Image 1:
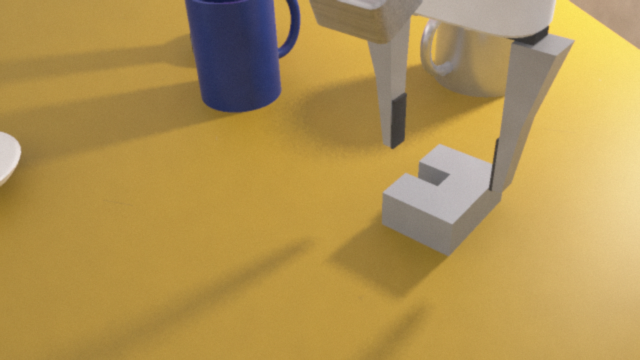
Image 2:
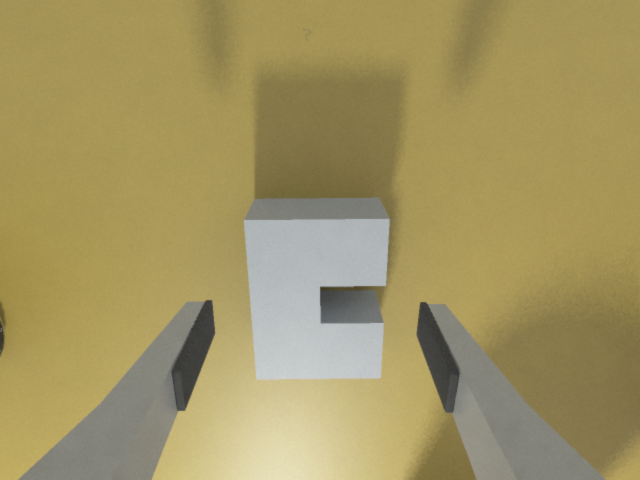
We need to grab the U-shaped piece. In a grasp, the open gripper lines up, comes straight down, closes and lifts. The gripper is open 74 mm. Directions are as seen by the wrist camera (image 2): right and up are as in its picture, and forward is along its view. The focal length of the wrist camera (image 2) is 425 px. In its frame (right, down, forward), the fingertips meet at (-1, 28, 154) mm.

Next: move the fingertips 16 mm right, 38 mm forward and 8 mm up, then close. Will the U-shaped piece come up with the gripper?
No.

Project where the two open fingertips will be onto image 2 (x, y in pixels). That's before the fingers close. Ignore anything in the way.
(271, 283) and (434, 284)

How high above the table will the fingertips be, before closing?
8 mm

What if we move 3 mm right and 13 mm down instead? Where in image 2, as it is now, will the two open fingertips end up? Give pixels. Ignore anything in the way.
(223, 352) and (427, 354)

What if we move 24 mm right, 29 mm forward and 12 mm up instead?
(286, 276) and (458, 278)

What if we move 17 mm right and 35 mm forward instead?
(271, 302) and (437, 304)

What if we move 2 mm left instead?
(210, 316) and (413, 318)

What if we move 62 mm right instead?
(384, 316) and (587, 318)

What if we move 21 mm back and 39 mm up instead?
(197, 202) and (432, 205)

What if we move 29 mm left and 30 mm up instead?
(133, 233) and (337, 235)

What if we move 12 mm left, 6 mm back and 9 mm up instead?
(175, 292) and (388, 295)
